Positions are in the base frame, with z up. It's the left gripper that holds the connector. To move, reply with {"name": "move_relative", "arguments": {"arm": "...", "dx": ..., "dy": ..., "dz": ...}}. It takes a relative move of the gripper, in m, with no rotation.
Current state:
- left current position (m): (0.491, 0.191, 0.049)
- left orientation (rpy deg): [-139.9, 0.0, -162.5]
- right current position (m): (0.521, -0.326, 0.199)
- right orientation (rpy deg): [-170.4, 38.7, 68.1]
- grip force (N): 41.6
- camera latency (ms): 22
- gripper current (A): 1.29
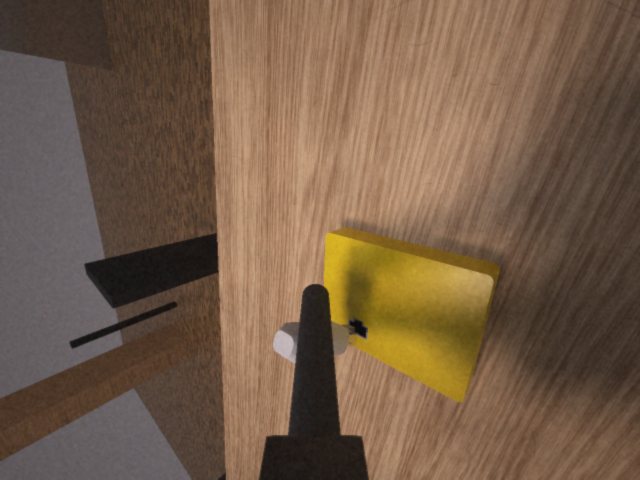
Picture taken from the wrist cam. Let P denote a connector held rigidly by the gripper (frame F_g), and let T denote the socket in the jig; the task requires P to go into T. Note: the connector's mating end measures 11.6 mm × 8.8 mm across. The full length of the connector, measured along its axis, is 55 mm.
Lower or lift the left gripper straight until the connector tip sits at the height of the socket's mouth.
{"name": "move_relative", "arguments": {"arm": "left", "dx": 0.000, "dy": 0.000, "dz": -0.007}}
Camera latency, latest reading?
22 ms
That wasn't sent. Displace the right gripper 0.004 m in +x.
{"name": "move_relative", "arguments": {"arm": "right", "dx": 0.004, "dy": 0.000, "dz": 0.000}}
